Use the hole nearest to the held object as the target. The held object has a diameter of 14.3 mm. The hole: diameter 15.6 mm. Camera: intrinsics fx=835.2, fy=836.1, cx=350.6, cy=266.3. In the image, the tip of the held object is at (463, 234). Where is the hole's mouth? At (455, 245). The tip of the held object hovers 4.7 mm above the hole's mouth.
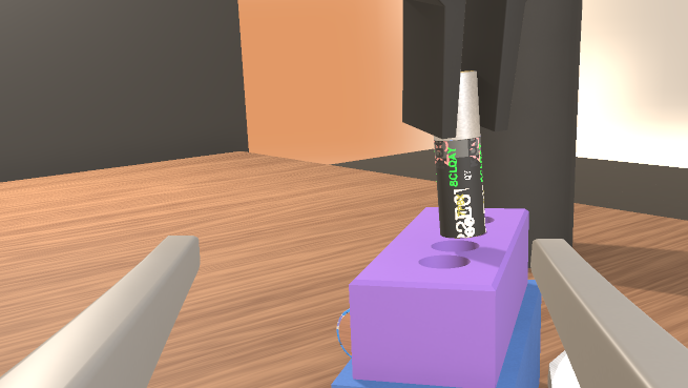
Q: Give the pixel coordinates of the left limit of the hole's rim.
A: (430, 246)
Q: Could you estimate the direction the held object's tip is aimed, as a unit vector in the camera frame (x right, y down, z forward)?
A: [0.09, 0.97, 0.22]
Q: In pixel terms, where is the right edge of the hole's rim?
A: (479, 245)
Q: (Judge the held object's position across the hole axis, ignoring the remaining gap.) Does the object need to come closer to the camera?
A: No.
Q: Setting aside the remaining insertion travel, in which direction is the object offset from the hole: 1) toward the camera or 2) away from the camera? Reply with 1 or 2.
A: 1
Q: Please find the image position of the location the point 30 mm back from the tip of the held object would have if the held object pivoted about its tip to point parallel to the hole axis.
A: (462, 138)
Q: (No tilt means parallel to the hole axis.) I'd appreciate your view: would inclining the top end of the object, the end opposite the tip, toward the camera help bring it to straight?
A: Yes
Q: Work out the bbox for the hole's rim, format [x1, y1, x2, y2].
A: [431, 240, 479, 251]
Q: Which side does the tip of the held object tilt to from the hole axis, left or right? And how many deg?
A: Right, 3°
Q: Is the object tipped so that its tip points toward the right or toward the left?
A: Its tip points toward the right.
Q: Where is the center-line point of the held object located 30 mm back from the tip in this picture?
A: (457, 138)
